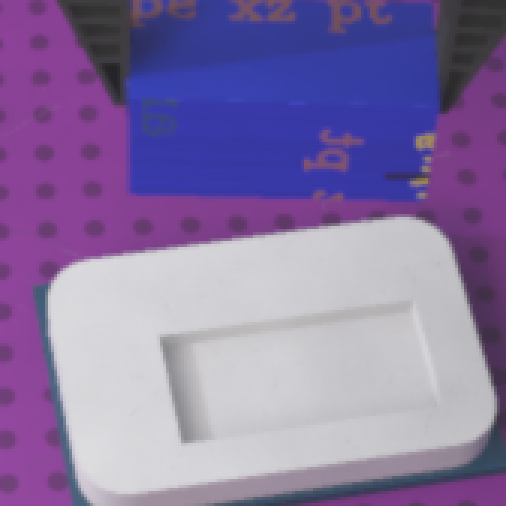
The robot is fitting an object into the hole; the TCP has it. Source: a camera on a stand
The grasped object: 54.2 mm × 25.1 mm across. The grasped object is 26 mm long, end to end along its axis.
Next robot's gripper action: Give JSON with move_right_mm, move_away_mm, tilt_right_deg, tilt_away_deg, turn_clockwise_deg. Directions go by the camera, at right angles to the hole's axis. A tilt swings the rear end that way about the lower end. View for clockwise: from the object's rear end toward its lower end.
{"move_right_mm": 10.4, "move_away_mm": -3.2, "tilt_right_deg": 1, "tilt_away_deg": -4, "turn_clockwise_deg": -12}
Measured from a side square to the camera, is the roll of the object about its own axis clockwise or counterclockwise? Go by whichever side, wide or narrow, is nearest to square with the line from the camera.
counterclockwise
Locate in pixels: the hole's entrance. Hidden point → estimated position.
(299, 370)
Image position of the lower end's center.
(275, 146)
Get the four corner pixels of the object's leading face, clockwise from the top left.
(130, 92), (418, 99), (424, 202), (127, 195)
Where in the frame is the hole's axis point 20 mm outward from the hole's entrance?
(307, 319)
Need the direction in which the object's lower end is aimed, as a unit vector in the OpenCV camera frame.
[-0.02, 0.58, 0.81]
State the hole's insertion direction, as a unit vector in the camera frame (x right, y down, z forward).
[-0.03, 0.52, 0.85]
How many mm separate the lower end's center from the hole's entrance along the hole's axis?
72.7 mm
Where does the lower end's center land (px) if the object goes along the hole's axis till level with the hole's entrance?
(252, 351)
